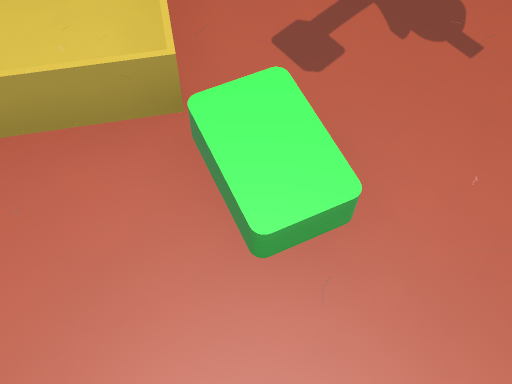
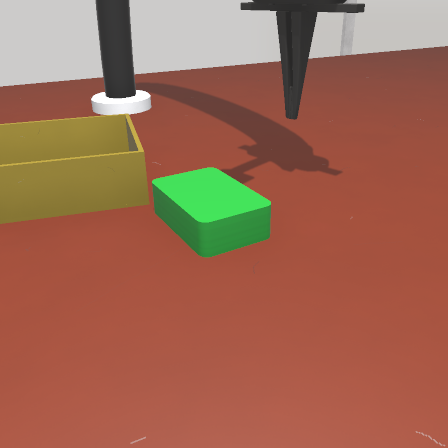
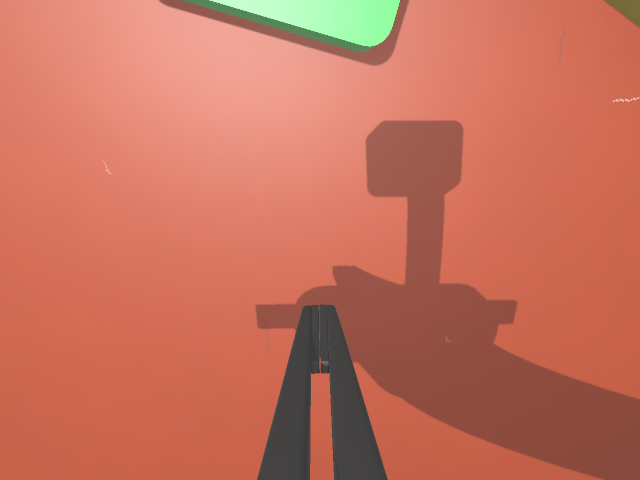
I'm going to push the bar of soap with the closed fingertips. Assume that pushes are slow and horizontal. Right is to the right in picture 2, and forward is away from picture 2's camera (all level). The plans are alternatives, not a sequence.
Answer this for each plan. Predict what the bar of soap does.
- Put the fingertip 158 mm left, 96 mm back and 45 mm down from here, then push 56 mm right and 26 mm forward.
It slides, and turns clockwise by about 20° (seen from above).
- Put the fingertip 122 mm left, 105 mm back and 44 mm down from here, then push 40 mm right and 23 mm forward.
It slides, and turns clockwise by about 20° (seen from above).
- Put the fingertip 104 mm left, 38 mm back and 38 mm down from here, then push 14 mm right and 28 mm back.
It slides along with almost no turn.
